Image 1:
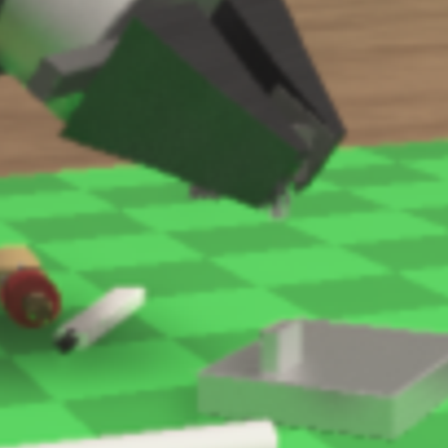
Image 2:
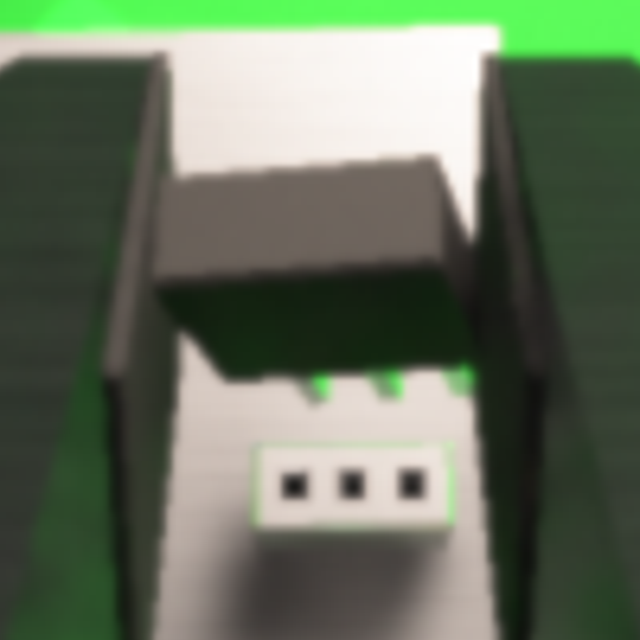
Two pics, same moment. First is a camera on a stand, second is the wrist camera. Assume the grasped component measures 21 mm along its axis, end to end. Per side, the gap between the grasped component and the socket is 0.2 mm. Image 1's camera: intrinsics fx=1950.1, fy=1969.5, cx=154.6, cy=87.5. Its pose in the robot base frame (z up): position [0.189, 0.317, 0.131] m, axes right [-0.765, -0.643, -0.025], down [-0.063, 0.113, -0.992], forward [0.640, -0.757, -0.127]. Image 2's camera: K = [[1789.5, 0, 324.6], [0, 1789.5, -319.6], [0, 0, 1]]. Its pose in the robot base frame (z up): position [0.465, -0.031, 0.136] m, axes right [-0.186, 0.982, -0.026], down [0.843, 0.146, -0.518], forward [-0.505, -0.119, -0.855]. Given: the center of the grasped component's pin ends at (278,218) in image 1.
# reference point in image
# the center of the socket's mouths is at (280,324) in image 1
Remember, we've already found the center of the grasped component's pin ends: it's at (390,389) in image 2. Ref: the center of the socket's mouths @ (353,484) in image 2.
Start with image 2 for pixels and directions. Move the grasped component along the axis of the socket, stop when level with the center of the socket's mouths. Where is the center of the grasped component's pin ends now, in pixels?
(388,464)

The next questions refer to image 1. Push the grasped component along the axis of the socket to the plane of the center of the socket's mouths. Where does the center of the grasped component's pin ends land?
(280,327)

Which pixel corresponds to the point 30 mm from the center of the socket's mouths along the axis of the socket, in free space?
(278,195)

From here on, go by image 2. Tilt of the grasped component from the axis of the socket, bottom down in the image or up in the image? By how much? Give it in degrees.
down, 7°

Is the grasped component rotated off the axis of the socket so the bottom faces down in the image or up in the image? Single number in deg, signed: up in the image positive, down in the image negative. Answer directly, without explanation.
-7

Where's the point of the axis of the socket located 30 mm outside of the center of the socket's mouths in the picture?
(344,395)

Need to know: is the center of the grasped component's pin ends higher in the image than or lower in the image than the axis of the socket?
higher

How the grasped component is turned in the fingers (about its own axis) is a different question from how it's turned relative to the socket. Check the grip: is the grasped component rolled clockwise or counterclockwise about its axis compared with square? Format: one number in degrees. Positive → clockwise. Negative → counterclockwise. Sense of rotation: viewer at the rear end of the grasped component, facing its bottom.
0

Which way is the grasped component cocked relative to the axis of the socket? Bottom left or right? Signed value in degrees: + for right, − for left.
10

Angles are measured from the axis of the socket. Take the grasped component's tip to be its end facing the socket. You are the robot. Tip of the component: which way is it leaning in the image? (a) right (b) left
a

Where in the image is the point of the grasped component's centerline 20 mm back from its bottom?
(299,229)

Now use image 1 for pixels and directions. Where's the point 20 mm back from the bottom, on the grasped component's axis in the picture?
(294,131)

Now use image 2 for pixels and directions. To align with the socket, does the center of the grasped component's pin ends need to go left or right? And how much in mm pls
left, 2 mm

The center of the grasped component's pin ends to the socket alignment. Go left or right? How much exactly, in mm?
left, 2 mm
